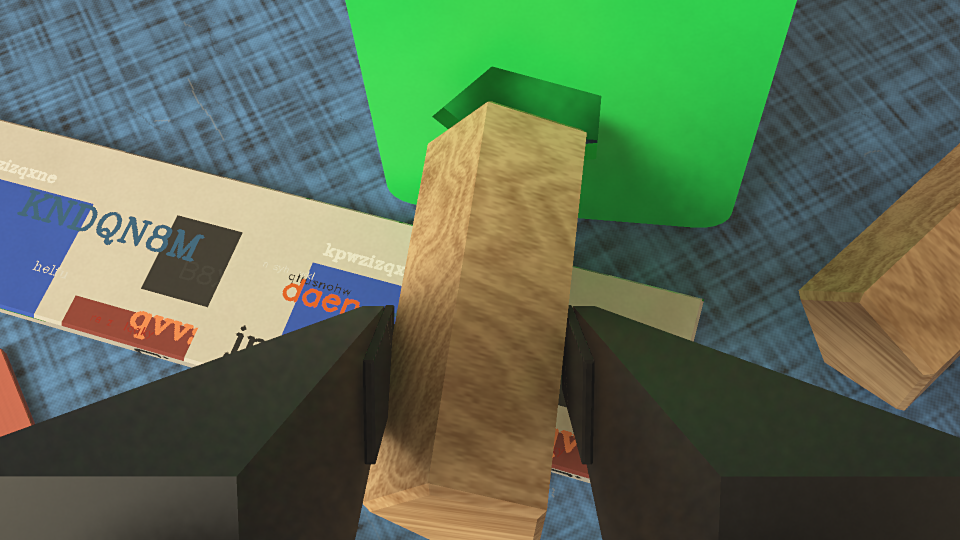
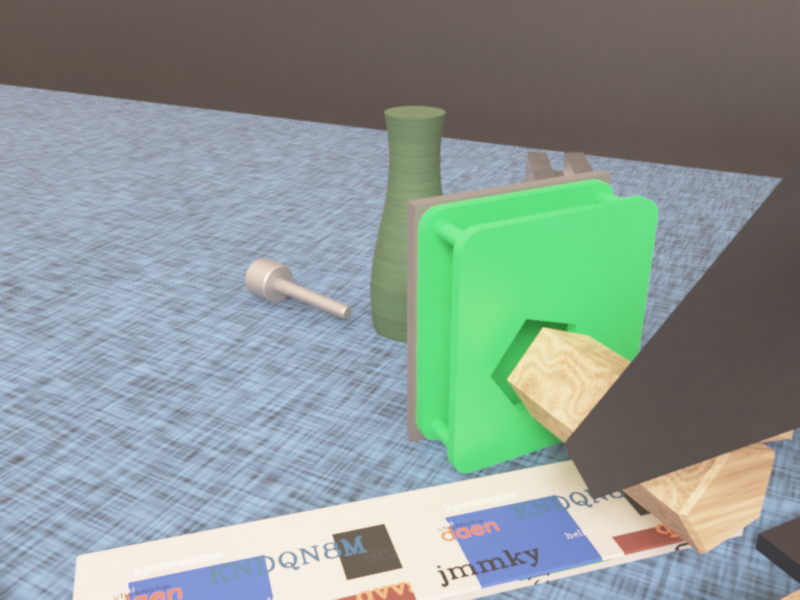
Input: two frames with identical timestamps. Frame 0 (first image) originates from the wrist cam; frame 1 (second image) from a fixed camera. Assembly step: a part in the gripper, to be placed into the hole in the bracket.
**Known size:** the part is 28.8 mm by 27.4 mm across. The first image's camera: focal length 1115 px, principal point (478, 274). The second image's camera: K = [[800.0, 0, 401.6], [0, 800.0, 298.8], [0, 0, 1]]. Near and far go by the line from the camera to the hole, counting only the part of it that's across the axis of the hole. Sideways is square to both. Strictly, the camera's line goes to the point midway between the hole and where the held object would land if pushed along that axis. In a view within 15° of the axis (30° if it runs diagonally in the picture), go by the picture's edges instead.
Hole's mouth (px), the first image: (523, 123)
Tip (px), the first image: (513, 148)
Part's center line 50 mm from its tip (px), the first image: (476, 411)
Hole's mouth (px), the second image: (537, 363)
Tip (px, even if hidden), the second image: (548, 368)
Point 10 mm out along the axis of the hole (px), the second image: (557, 378)
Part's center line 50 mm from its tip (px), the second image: (673, 457)
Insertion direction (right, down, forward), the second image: [-0.46, -0.37, 0.81]
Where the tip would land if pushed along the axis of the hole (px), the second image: (534, 358)
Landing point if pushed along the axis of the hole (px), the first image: (517, 117)

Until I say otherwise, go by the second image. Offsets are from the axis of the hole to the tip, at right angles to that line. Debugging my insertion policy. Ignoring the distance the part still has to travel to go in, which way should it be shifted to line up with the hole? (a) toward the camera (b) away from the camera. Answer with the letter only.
b

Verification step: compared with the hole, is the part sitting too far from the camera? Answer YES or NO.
NO

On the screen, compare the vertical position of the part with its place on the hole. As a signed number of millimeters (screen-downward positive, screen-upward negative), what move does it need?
+0.7 mm

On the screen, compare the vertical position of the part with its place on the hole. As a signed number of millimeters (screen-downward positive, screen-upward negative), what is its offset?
-0.7 mm

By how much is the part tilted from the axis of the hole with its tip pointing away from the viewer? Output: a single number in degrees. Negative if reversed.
1

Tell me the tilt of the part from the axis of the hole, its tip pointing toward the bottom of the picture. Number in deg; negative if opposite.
0

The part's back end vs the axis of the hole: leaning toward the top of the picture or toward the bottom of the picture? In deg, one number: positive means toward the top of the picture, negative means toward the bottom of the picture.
0

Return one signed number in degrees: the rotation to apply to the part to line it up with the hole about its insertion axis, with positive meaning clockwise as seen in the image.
-3

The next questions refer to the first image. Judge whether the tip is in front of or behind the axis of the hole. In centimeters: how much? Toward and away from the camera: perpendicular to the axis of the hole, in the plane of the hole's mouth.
In front, 0.17 cm
